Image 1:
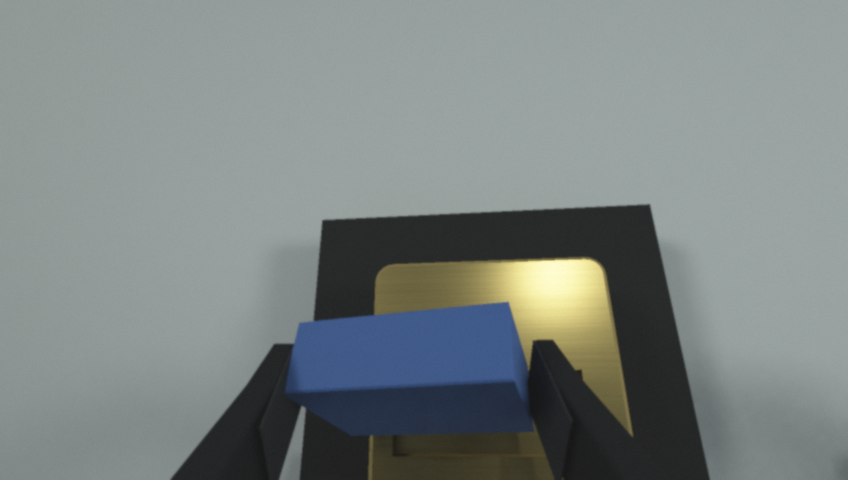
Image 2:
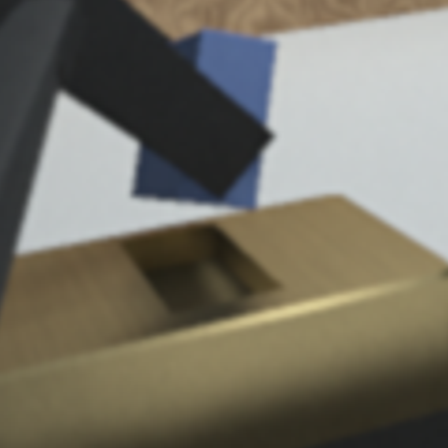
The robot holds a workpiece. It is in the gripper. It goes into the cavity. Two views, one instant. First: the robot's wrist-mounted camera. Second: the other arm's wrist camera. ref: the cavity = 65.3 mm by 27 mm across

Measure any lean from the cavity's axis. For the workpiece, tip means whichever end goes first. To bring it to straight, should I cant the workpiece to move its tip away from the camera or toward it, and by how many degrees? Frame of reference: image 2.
Tip away from the camera, 15°
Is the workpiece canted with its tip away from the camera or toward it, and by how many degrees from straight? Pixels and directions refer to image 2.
Tip toward the camera, 15°
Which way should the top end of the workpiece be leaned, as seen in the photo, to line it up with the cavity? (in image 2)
Left
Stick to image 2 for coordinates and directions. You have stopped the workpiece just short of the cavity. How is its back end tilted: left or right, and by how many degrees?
Right, 14°
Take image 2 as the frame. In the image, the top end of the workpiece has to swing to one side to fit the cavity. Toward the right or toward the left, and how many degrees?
Toward the left, 14°
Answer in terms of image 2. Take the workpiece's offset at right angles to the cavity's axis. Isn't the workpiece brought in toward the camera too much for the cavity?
No
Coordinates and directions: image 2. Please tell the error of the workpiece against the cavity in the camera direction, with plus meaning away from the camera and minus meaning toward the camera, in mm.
+16.2 mm
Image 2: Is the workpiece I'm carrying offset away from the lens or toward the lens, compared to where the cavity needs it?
It's offset away from the lens.
